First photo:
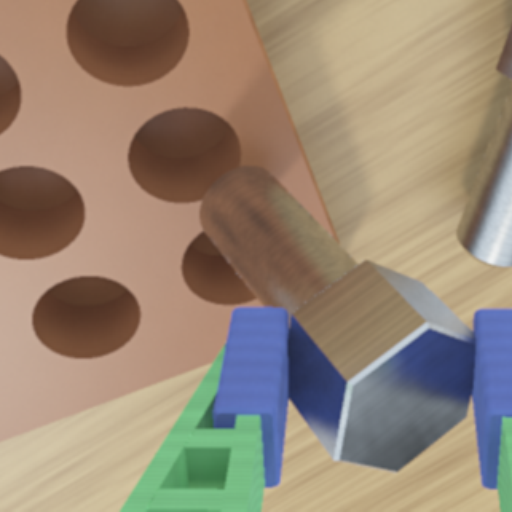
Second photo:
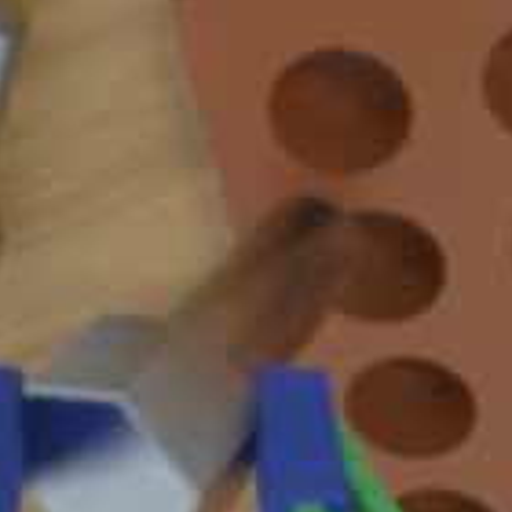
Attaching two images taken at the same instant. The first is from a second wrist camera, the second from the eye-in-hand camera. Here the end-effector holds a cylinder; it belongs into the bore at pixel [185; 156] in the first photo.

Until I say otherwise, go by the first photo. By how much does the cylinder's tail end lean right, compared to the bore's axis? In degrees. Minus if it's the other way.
19
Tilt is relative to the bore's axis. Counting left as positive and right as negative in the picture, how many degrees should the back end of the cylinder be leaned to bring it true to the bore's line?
19°
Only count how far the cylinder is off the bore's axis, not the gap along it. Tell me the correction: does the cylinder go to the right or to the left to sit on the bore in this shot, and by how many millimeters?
To the left, 7.6 millimeters
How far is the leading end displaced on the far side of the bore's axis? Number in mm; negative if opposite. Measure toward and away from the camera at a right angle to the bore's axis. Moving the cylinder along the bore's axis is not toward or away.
7.4
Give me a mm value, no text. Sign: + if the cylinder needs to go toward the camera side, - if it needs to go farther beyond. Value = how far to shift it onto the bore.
7.4
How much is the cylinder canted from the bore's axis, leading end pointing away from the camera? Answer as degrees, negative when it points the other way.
-2
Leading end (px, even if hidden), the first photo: [236, 200]
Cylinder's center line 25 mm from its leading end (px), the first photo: [304, 278]
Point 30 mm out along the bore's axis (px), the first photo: [197, 260]
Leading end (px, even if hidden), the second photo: [320, 239]
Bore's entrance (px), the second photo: [376, 268]
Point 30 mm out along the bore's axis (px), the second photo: [361, 407]
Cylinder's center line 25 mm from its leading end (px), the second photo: [234, 333]
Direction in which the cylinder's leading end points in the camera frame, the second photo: [0.54, -0.38, 0.75]
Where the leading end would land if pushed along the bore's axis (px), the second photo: [323, 220]
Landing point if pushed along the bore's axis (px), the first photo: [233, 184]
